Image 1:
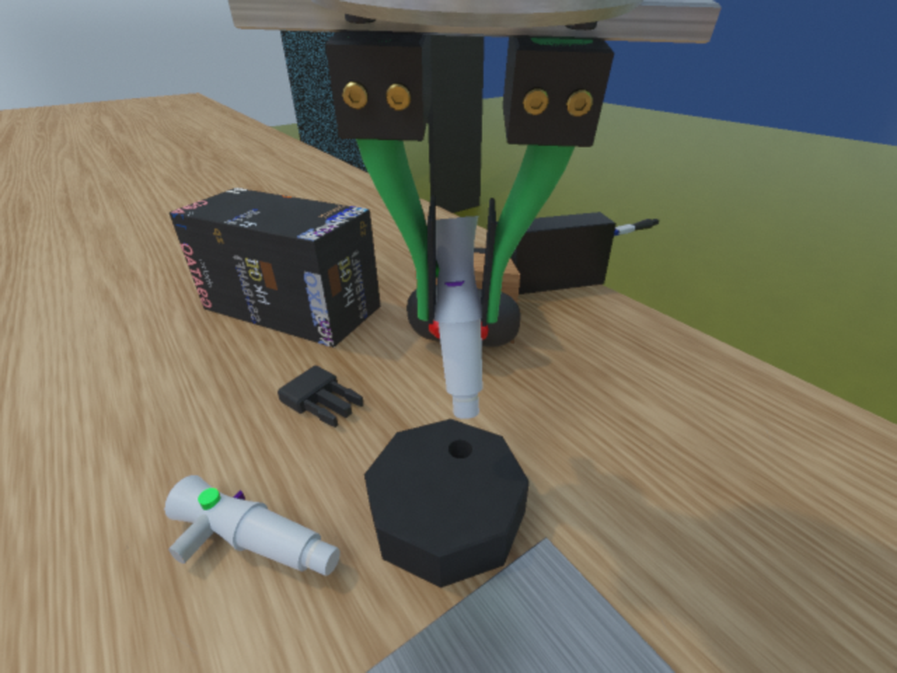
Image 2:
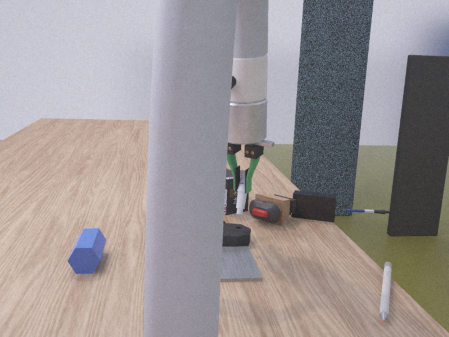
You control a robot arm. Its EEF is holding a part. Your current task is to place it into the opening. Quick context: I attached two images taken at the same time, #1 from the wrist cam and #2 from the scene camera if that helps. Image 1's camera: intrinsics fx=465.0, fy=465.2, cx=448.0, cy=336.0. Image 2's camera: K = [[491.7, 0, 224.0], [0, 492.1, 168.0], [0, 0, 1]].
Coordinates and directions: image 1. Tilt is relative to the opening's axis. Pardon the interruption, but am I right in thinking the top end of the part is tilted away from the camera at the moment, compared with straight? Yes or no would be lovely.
Yes
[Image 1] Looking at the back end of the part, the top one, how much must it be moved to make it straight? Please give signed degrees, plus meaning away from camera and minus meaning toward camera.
-21°
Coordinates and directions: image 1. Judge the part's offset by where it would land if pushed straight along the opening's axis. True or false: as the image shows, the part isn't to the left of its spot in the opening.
True
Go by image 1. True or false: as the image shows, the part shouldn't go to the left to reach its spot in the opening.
False
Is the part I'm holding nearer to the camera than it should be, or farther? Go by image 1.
It's nearer than it should be.
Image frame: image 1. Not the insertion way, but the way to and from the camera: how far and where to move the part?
4.1 mm farther from the camera
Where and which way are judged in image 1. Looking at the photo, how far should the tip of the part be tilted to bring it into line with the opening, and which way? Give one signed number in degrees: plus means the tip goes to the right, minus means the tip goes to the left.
-5°
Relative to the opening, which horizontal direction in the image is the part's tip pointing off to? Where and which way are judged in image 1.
Right
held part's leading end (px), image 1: (466, 413)
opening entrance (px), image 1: (460, 449)
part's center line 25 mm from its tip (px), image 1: (460, 336)
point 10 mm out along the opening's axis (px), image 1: (460, 428)
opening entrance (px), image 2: (238, 227)
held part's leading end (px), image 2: (239, 214)
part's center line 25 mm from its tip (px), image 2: (241, 196)
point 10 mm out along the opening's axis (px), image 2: (239, 220)
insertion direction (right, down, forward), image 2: [-0.04, 0.97, 0.22]
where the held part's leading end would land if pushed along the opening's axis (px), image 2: (238, 228)
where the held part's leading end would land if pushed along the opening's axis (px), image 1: (466, 458)
